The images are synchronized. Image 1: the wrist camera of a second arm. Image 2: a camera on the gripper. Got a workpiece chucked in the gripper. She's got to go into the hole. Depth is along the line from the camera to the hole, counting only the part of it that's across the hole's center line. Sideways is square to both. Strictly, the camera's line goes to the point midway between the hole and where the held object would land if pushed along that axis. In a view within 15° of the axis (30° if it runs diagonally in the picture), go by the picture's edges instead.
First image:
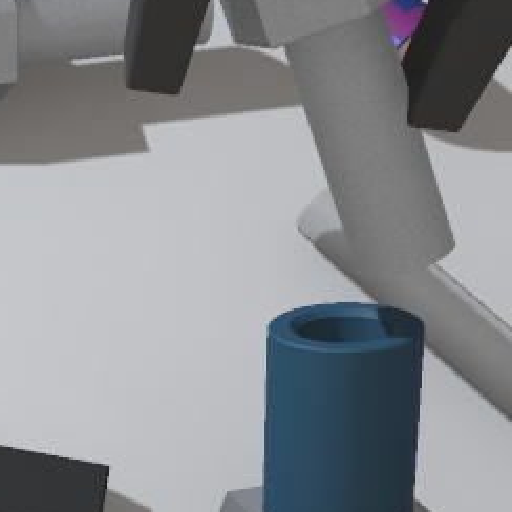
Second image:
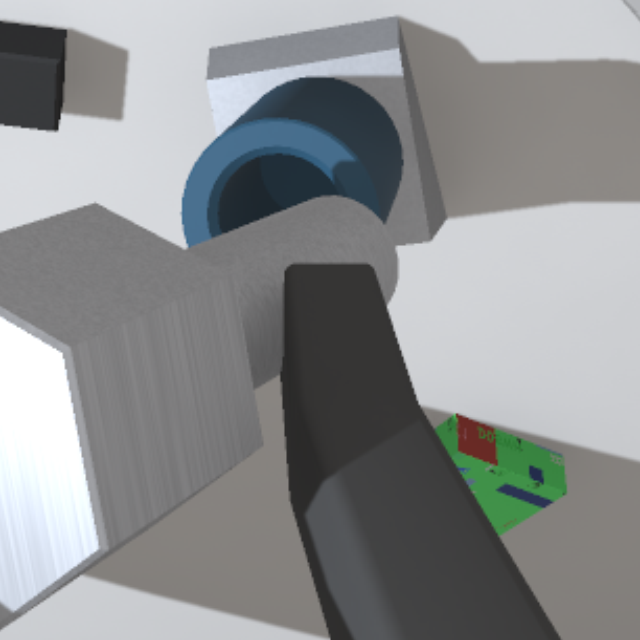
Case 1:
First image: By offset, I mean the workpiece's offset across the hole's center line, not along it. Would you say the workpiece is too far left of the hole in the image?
No
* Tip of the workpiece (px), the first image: (405, 258)
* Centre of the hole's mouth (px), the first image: (345, 325)
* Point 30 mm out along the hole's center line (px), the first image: (352, 158)
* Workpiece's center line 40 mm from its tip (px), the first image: (337, 41)
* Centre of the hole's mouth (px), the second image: (278, 218)
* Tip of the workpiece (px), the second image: (336, 261)
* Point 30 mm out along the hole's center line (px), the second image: (233, 285)
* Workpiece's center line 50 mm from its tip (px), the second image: (98, 378)
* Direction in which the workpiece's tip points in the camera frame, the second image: [0.52, -0.18, 0.83]
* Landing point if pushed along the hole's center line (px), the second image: (348, 236)
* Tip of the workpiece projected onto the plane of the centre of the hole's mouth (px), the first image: (401, 324)
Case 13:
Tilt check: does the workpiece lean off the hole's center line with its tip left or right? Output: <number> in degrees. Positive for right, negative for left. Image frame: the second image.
17
